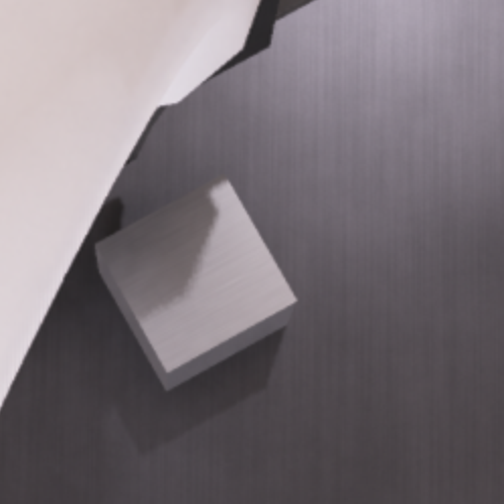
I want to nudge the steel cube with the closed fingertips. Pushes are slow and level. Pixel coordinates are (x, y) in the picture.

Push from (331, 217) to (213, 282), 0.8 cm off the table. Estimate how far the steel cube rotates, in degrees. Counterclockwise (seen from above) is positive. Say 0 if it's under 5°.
0
